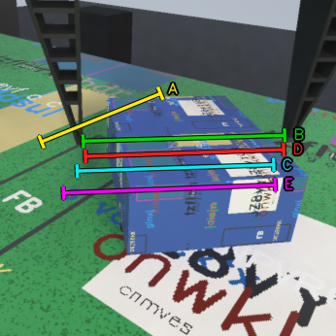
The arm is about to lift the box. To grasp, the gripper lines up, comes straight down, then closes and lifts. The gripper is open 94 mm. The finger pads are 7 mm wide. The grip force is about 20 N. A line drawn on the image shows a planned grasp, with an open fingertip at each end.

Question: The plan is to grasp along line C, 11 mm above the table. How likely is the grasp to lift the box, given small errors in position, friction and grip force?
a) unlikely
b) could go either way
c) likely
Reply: c
